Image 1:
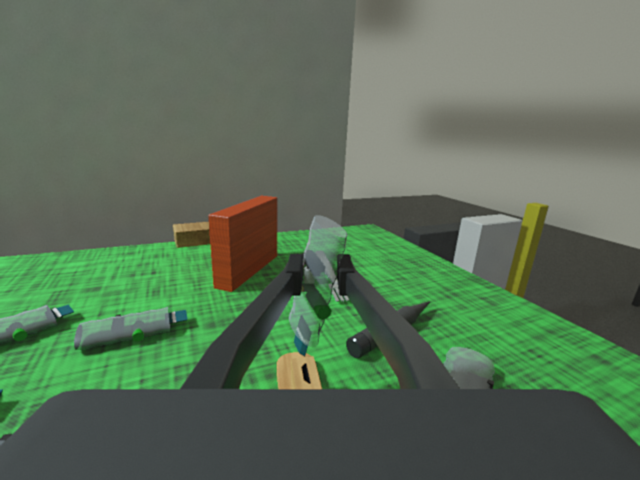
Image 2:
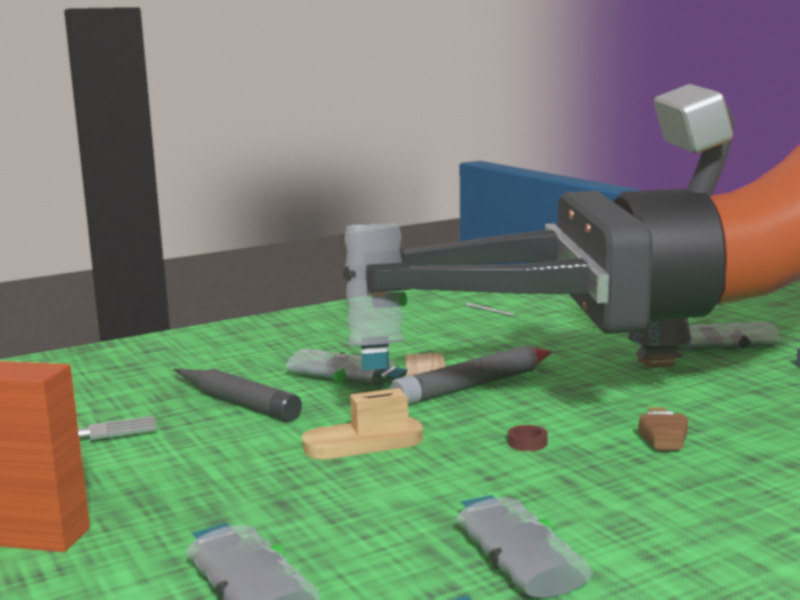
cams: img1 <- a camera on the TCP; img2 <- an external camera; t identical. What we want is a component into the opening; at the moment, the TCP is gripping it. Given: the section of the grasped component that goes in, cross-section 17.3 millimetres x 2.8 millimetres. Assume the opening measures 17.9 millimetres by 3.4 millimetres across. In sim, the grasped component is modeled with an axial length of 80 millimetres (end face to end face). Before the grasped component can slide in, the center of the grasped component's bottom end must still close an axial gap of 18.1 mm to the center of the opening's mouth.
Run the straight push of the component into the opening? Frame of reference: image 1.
No. Tilt the component's tail end 11° to the left, pivoting on its leading end. Turn it 12° clockwise, as seen from its tail end. Shift the component 5 mm to the right and 1 mm nearer to the camera. Then slide it straight in.
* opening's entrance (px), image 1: (305, 373)
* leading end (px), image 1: (298, 347)
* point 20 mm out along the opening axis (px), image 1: (306, 346)
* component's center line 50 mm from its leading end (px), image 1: (317, 275)
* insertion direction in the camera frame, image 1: [-0.04, 0.94, 0.32]
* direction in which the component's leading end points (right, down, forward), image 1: [-0.23, 0.91, 0.34]
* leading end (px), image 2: (376, 368)
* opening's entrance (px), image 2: (378, 396)
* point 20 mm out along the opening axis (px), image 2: (377, 362)
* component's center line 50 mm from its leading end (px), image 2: (374, 279)
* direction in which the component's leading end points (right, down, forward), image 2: [0.02, 1.00, 0.08]
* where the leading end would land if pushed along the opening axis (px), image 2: (377, 399)
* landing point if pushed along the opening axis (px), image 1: (297, 371)

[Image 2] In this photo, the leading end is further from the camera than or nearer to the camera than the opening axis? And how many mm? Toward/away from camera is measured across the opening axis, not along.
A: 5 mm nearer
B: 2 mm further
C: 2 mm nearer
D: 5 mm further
A

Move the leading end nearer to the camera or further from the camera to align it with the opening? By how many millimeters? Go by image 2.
further, 5 mm
